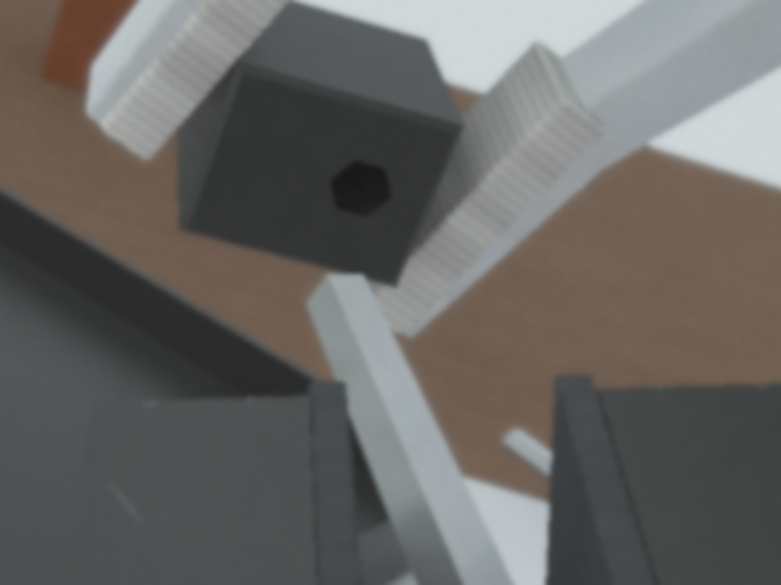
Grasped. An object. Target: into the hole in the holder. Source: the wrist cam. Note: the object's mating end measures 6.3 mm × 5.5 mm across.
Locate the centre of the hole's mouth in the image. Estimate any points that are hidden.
(361, 188)

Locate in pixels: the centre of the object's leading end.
(341, 302)

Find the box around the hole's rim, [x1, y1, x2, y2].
[330, 160, 391, 216]

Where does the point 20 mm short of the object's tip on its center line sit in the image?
(394, 422)

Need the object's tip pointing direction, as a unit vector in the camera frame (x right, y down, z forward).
[-0.14, -0.32, 0.94]

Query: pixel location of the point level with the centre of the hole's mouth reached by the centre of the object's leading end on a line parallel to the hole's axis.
(313, 159)

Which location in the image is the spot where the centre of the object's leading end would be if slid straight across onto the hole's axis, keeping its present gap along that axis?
(397, 335)

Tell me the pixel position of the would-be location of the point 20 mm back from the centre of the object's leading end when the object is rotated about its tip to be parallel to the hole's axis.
(368, 440)

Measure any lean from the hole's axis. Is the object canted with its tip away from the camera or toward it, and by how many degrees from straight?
Tip away from the camera, 3°

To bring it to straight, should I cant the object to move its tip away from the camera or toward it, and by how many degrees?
Tip toward the camera, 3°

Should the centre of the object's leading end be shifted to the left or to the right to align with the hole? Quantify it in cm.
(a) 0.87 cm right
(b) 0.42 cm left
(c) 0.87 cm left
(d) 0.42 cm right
d

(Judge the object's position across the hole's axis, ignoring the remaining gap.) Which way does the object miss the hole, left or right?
left

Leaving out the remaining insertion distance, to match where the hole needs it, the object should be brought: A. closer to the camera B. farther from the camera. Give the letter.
B

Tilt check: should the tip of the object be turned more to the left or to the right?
right

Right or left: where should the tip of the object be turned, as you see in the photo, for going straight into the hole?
right

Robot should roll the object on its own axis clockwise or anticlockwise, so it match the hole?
clockwise

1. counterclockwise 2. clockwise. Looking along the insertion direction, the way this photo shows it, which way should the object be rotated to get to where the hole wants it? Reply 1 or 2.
2
